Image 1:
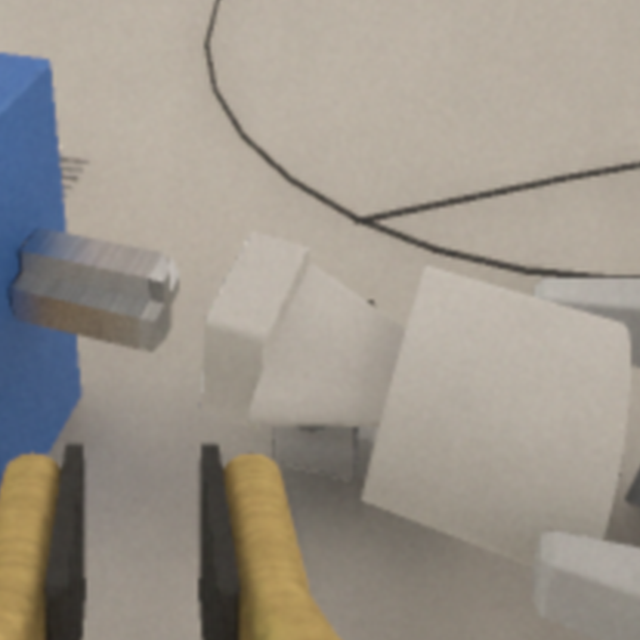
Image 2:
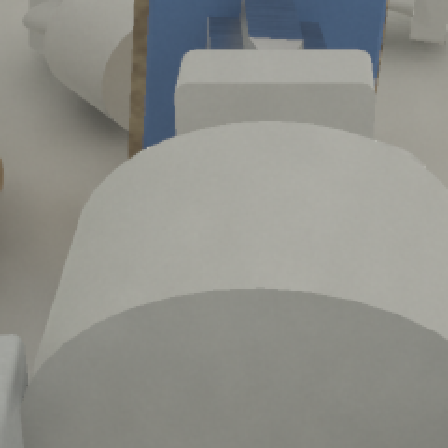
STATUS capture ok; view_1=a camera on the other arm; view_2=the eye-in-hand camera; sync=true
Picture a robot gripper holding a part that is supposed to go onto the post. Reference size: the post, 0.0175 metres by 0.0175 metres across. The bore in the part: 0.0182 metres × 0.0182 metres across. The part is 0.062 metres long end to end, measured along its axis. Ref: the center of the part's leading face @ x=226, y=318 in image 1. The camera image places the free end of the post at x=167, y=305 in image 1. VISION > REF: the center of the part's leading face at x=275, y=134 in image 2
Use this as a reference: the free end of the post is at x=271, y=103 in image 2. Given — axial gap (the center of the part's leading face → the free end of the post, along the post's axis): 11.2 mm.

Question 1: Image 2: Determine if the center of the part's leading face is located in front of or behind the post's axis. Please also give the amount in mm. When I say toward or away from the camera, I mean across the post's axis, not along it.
0.0 mm
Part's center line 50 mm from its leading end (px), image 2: x=265, y=365

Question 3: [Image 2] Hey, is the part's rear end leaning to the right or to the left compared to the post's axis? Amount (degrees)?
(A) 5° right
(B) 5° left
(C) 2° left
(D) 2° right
B

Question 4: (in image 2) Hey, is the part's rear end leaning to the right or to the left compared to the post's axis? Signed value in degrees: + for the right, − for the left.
-5
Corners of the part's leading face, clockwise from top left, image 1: x=253, y=227, x=245, y=318, x=199, y=413, x=203, y=319

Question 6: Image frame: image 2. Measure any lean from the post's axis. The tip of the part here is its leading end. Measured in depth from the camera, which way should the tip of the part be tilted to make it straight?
Away from the camera

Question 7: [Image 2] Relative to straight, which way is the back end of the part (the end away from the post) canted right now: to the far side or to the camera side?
Far side
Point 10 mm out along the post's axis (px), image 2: x=276, y=130

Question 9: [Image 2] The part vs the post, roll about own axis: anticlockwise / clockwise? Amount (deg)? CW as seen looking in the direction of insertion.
Anticlockwise, 5°

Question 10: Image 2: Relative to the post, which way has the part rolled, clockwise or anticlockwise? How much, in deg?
Anticlockwise, 5°
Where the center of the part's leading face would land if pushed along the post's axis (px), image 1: x=167, y=305
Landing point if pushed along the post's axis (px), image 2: x=270, y=103
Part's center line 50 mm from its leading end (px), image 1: x=520, y=418
